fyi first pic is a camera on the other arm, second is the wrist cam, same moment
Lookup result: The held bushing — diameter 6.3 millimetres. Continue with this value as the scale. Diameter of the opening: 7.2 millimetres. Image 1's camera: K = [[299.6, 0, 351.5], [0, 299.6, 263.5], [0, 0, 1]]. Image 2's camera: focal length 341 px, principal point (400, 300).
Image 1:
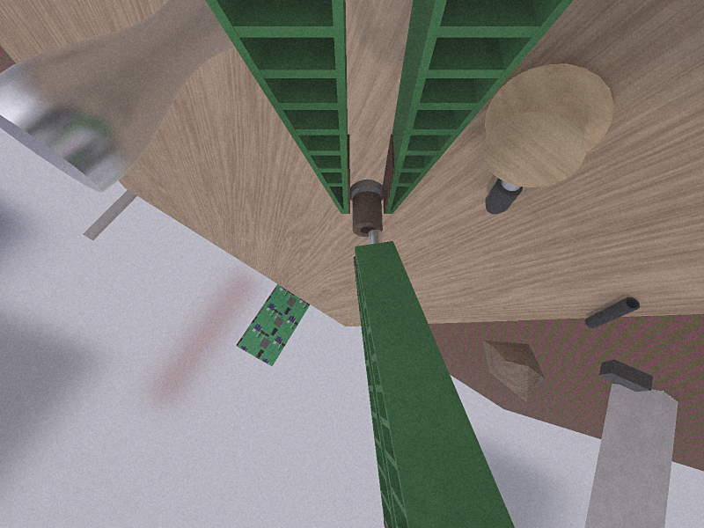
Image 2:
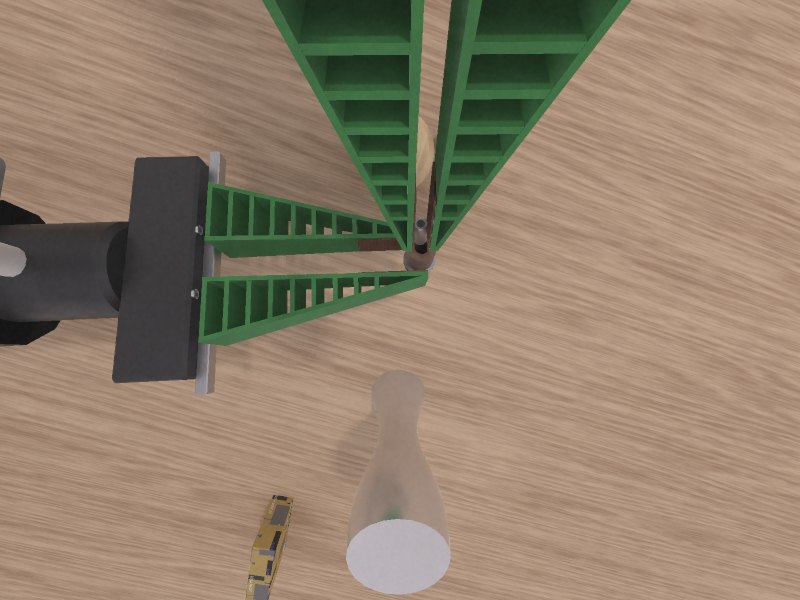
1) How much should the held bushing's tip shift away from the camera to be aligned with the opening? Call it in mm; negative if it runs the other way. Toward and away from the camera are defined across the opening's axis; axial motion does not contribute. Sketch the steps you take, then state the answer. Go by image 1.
Image 1: leading end at (374, 232), opening at (367, 230)
Image 2: leading end at (420, 239), opening at (421, 247)
Let g be the gap along the axis, d the offset away from image 1's camera, and s the offset to the right in image 1
s ≈ 3.5 mm
In image 1 it looks 1.4 mm out along the axis: 0.88 g + 0.47 d - 0.01 s = 1.4
In image 2 it looks -1.7 mm across the axis (right is positive): 0.95 d - 0.31 s = -1.7
Solving: g = 2.0 mm, d = -0.6 mm
Answer: +0.6

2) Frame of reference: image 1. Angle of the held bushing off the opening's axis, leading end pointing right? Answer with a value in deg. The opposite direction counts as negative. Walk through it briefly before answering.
Leading end at (374, 232)
10 mm back along its center line: (376, 251)
If it were straight, that would be at (375, 251)
The difference has a component of 0.7 px right
At about 2.12 px/mm, that's 0.7 / 2.12 = 0.3 mm
Its back end leans asin(0.3 / 10) = 2° that way, so its leading end points left
Answer: -2

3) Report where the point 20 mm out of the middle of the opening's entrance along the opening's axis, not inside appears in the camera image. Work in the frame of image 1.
(368, 268)

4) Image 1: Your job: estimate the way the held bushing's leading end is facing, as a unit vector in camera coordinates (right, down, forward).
[-0.03, -0.91, 0.41]

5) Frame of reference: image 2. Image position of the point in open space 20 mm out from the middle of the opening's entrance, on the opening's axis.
(424, 231)

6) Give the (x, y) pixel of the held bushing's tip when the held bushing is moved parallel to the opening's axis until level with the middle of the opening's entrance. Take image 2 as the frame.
(419, 240)

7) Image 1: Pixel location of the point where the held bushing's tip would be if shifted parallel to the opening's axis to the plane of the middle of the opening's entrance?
(374, 229)

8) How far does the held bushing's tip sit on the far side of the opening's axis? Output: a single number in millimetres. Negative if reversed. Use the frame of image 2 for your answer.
+3.2

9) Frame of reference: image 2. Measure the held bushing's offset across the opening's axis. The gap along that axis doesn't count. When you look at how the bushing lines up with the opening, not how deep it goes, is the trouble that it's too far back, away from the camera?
Yes

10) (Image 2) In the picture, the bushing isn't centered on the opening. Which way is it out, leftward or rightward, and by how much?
Leftward, 1.6 mm
